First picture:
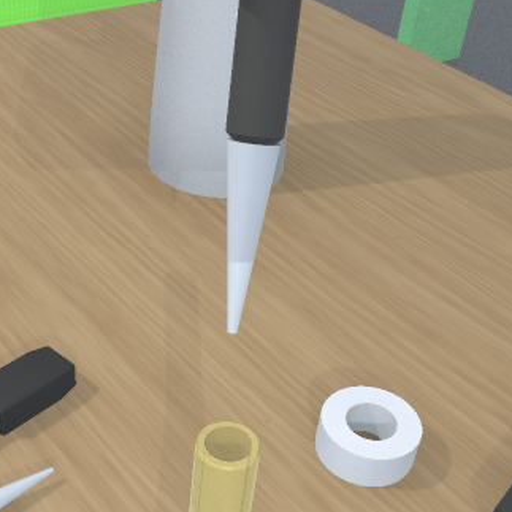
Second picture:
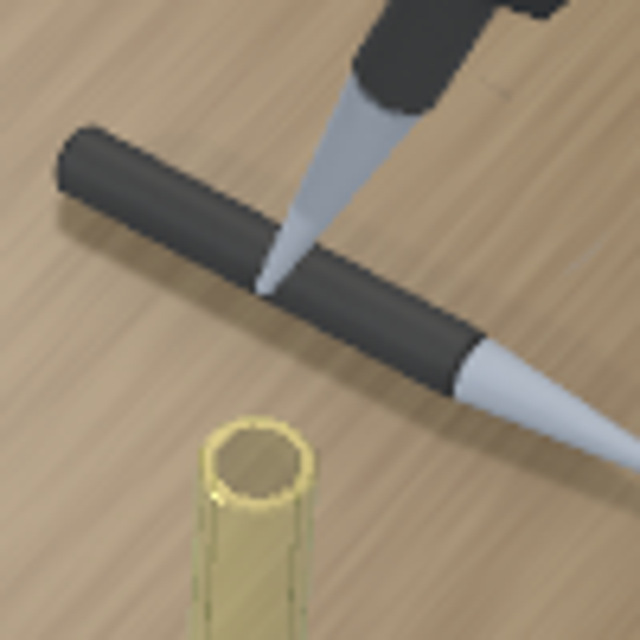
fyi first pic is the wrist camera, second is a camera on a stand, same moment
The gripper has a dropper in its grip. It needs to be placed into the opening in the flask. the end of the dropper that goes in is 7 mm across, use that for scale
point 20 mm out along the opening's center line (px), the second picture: (265, 320)
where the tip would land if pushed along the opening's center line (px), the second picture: (254, 448)
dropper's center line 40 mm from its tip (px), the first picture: (266, 30)
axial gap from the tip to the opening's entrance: 22.5 mm
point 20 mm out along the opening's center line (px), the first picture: (240, 347)
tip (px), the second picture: (264, 288)
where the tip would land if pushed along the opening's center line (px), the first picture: (219, 442)
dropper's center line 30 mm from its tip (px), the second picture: (410, 55)
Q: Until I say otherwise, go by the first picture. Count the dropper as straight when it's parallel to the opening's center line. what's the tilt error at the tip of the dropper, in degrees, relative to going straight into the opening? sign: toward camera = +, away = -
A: +21°
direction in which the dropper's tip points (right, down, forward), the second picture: [-0.38, 0.61, 0.70]
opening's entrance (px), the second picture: (257, 462)
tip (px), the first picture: (232, 332)
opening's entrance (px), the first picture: (228, 443)
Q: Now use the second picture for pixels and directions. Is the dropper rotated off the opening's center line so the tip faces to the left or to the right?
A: left
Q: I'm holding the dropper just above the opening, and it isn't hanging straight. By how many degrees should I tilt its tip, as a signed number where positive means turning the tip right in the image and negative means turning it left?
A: 21°
